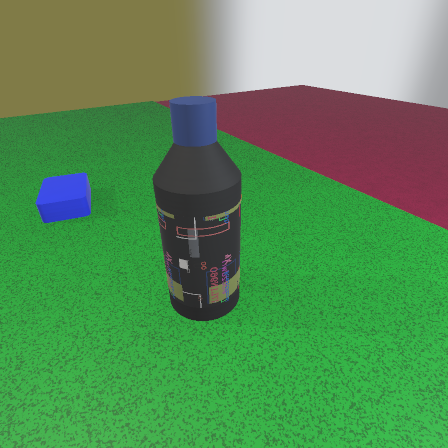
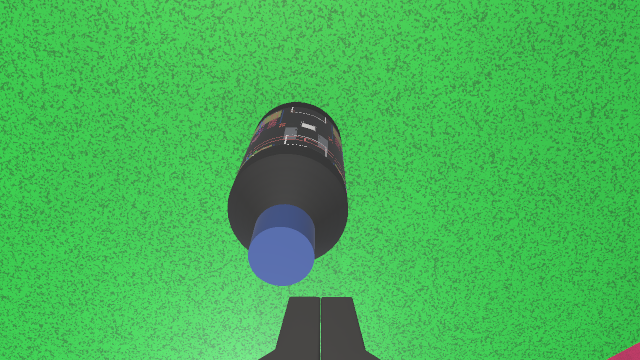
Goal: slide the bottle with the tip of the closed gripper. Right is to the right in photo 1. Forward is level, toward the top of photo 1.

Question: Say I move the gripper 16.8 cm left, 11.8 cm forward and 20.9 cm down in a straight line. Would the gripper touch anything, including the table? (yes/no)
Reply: no
